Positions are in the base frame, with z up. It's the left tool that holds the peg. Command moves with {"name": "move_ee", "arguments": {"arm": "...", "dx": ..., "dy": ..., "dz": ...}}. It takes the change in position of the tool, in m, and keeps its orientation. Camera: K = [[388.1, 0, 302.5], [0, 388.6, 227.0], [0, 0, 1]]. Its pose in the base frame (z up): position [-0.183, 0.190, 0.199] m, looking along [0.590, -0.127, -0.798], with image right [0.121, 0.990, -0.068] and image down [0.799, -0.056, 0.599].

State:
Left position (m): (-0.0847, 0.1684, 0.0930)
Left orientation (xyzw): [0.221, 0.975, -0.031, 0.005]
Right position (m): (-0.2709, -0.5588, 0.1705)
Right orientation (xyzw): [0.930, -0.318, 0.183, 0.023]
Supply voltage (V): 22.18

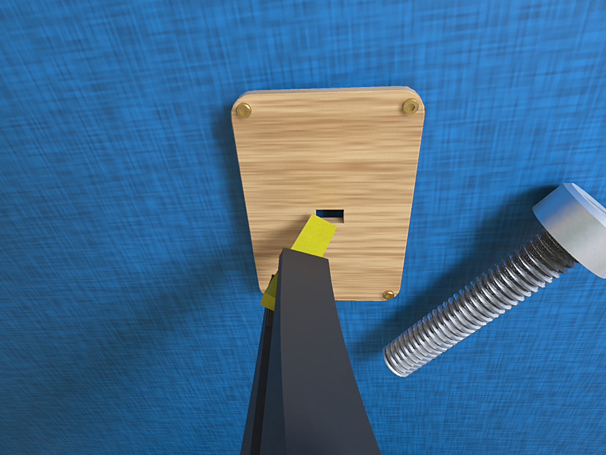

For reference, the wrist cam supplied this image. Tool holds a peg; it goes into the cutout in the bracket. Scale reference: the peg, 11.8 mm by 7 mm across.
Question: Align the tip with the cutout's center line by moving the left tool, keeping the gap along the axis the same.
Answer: {"name": "move_ee", "arguments": {"arm": "left", "dx": -0.0014, "dy": 0.0032, "dz": 0.0000}}

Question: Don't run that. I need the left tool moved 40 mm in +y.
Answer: {"name": "move_ee", "arguments": {"arm": "left", "dx": 0.0000, "dy": 0.0400, "dz": 0.0000}}
